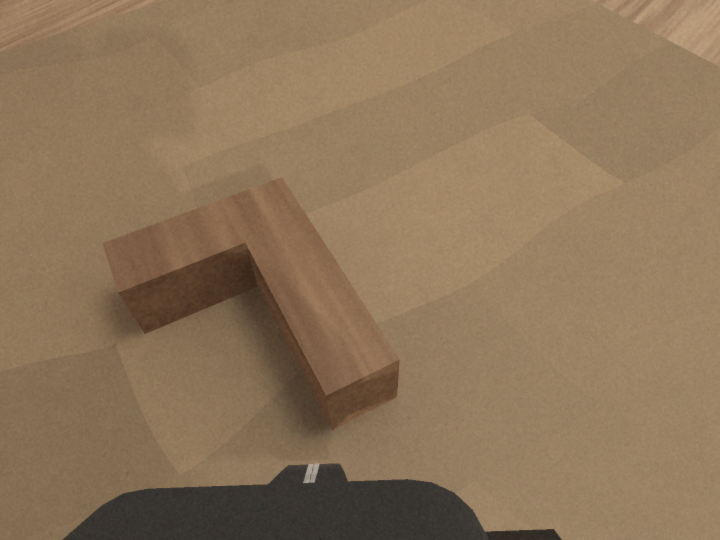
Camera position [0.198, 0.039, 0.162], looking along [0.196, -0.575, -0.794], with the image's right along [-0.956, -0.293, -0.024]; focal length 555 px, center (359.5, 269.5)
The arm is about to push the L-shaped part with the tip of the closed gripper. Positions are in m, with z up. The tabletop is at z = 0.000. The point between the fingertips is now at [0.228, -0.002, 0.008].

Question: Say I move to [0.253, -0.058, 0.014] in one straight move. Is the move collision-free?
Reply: No
